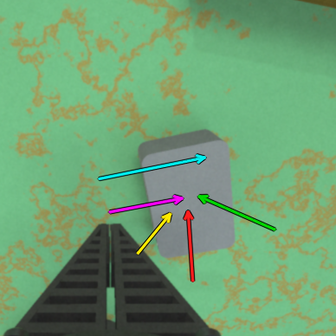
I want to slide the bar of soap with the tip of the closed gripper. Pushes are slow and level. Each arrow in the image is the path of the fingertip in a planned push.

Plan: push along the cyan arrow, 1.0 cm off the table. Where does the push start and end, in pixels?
From (99, 178) to (204, 157)

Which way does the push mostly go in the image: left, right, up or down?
right

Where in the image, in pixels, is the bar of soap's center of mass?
(185, 195)

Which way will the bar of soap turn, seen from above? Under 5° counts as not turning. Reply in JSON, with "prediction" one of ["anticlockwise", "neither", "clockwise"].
{"prediction": "clockwise"}
